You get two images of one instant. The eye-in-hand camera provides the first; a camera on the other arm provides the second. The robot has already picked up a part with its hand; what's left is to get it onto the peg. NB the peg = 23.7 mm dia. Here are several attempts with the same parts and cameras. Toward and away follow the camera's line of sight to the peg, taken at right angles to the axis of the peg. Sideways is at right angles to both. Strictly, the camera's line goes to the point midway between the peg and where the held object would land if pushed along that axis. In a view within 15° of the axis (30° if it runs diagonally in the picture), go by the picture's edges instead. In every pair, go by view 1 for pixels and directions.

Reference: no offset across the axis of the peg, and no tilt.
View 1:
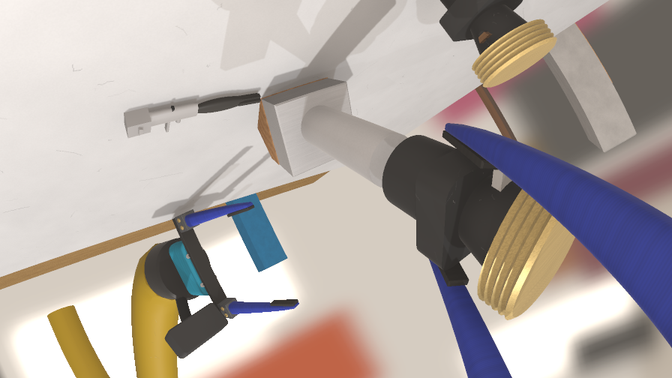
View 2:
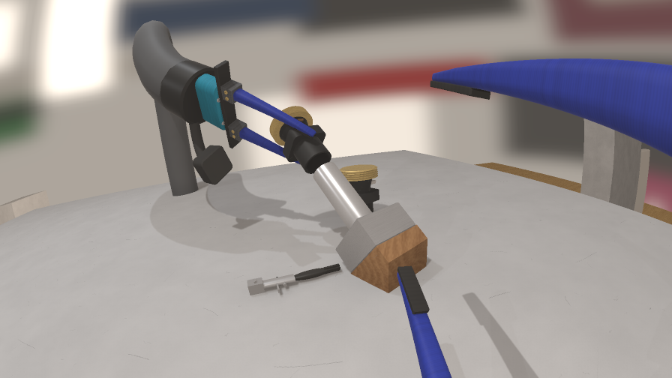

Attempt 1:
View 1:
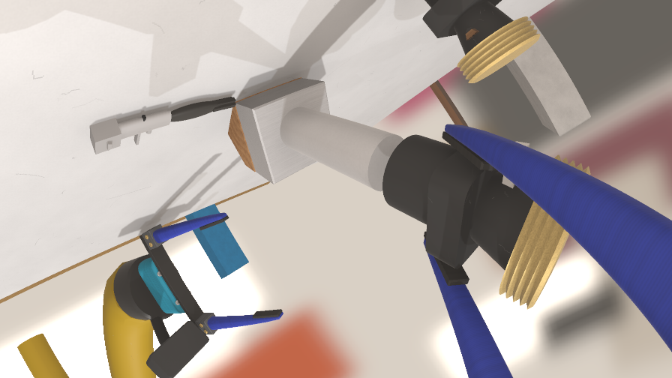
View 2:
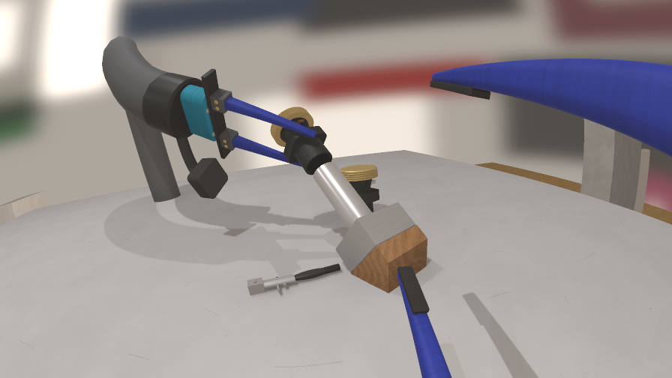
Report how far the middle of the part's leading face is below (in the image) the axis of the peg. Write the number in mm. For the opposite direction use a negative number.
0.1

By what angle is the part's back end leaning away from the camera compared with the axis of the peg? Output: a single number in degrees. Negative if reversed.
0

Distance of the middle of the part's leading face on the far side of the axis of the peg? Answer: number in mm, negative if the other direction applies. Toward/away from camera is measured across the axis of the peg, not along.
0.1
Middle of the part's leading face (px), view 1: x=407, y=171

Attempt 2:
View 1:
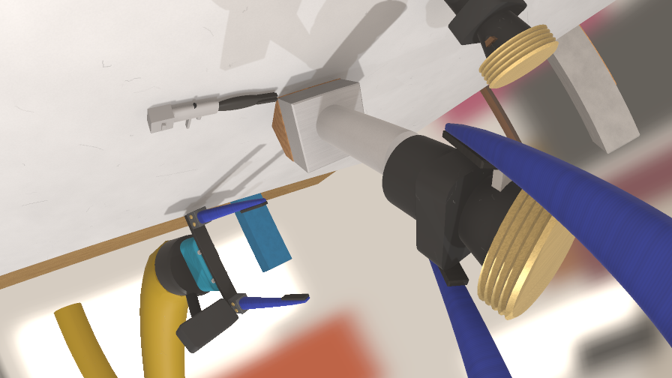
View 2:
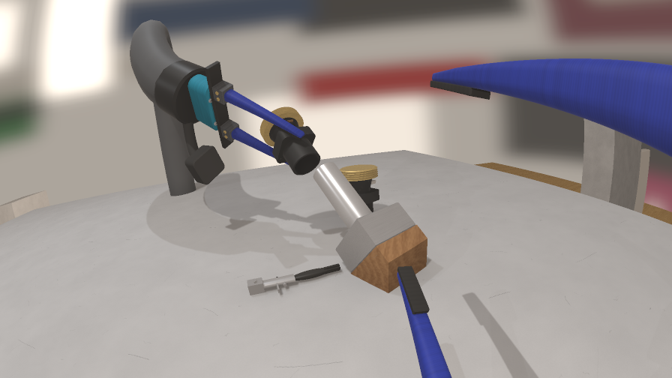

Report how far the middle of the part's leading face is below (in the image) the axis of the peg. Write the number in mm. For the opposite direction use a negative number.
4.1

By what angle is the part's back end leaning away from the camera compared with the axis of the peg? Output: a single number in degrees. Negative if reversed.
1

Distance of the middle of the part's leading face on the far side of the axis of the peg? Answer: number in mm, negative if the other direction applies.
-9.3
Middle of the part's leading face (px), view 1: x=411, y=171

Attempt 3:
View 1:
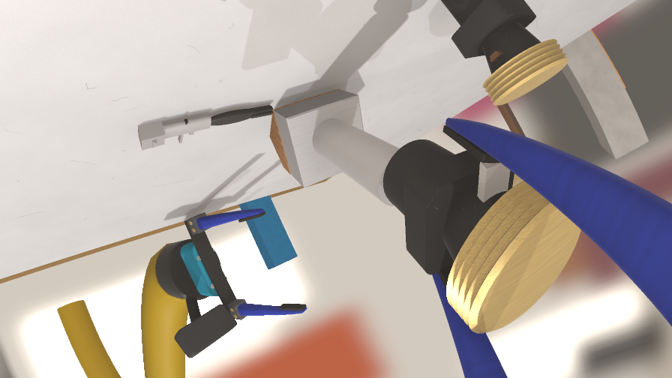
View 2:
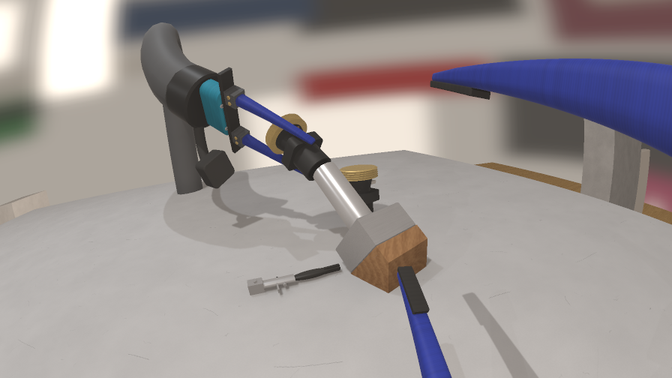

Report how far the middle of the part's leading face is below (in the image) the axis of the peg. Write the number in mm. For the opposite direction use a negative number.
-5.2

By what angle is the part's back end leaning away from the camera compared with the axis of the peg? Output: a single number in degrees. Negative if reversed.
-6

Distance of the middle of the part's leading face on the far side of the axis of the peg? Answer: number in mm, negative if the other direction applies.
-3.3
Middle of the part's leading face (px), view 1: x=415, y=174

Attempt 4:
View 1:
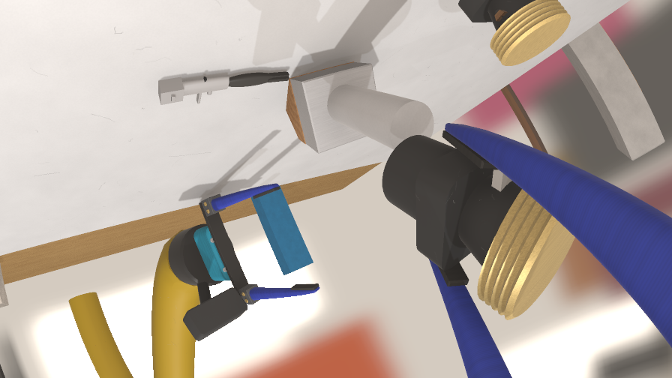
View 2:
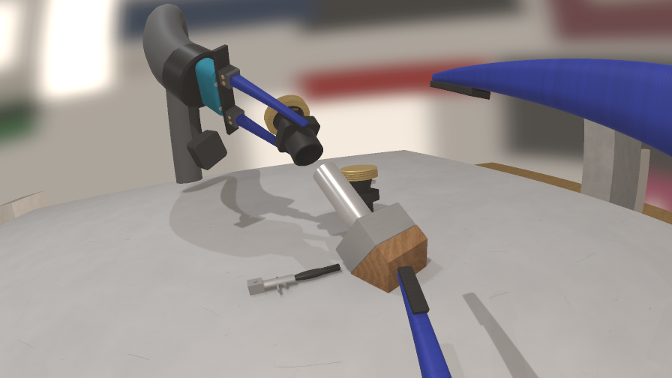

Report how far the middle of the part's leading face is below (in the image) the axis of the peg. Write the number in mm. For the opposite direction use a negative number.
16.0

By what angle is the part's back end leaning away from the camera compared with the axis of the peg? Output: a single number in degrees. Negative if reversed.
6

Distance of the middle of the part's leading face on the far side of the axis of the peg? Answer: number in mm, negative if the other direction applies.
-3.7
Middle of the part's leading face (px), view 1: x=411, y=171

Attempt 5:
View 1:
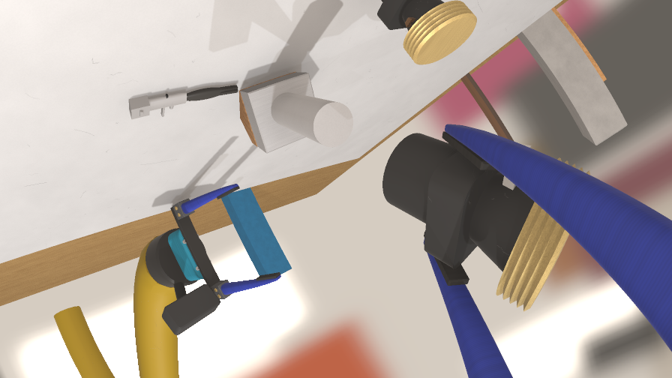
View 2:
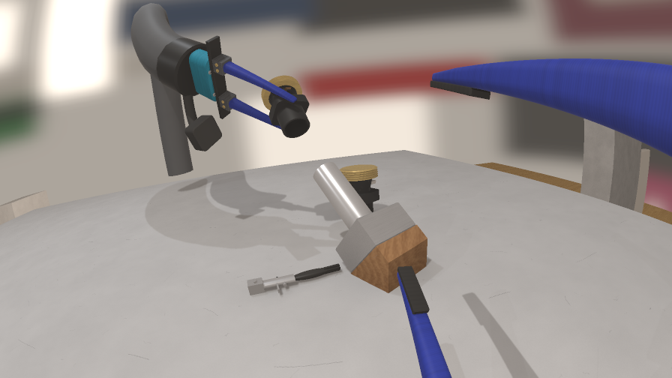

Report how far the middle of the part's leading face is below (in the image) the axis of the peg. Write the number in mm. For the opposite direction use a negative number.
6.3

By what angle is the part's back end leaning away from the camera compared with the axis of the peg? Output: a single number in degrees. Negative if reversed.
10

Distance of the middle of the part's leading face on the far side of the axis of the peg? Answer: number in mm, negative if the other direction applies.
2.7
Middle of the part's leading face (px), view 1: x=408, y=169
